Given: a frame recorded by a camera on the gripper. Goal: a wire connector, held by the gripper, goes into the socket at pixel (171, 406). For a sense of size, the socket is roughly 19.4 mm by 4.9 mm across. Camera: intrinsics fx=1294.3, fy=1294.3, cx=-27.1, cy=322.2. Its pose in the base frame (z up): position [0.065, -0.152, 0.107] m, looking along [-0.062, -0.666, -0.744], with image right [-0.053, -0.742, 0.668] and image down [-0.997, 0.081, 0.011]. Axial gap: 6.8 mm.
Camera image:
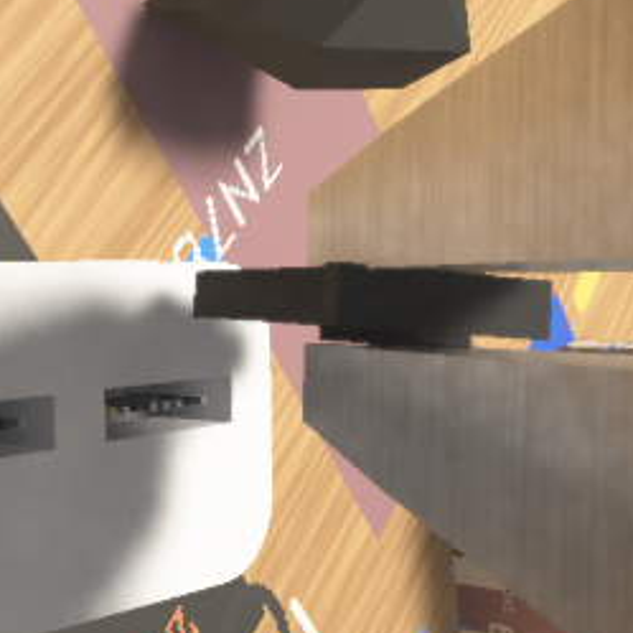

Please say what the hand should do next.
Tilt the wire connector's back end 24° away from the camera, pivoting on its leading end. Twist it 5° counterclockwise, as seen from its back end. Move the wire connector 10.8 mm down in the image and 7.6 mm towards the camera. Then slide it straight in.
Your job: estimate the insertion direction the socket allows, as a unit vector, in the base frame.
[0.00, 0.00, -1.00]
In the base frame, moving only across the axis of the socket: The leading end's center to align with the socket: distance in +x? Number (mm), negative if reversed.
-9.9
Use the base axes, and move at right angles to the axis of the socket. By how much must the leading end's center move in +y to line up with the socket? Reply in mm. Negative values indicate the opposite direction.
8.8
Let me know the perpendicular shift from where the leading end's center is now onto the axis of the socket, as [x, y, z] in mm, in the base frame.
[-9.9, 8.8, 0.0]
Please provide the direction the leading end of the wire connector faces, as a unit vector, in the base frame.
[-0.02, -0.40, -0.91]
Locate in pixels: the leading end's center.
[278, 300]
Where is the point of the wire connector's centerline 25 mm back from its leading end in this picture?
[445, 302]
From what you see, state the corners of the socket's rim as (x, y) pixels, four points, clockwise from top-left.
[104, 389], [231, 375], [232, 422], [105, 442]
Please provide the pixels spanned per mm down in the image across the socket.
10.2
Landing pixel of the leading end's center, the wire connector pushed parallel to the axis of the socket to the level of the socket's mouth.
[222, 300]
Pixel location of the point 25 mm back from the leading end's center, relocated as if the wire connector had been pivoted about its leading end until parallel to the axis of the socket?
[529, 299]
